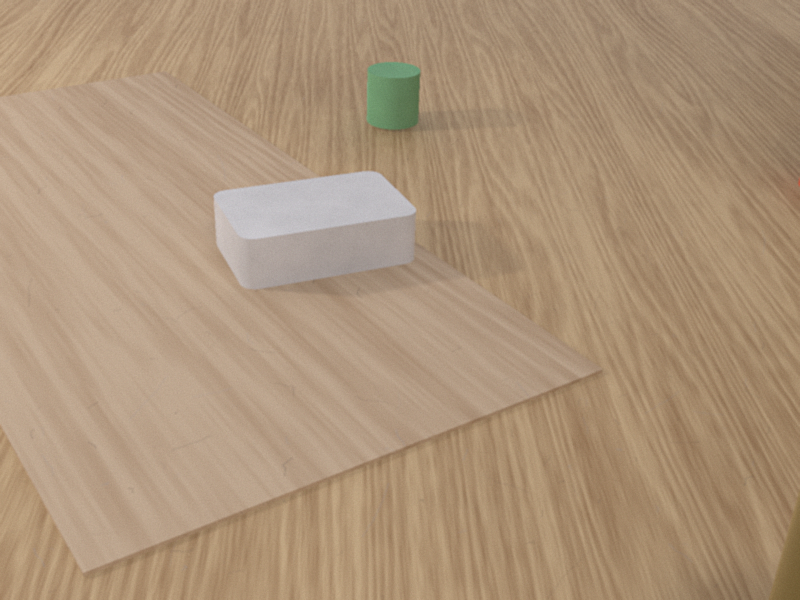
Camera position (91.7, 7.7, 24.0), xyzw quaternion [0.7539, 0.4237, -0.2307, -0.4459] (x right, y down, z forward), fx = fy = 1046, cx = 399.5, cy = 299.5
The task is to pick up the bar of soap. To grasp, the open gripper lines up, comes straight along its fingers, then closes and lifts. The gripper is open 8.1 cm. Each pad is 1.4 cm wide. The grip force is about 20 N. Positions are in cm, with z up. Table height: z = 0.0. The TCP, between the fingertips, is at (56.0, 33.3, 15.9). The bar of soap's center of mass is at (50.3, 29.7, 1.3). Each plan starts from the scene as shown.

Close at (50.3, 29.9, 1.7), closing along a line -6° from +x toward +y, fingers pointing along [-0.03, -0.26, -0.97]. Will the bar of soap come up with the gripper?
Yes.

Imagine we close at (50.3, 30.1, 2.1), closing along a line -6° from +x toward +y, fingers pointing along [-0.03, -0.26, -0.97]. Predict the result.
It's held firmly, and lifts cleanly.

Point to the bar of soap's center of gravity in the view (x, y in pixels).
(314, 226)

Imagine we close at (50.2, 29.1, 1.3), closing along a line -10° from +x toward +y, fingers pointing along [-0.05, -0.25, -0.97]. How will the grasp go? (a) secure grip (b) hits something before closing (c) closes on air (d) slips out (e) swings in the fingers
a

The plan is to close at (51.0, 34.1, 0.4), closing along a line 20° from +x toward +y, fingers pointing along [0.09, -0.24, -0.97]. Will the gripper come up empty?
Yes.
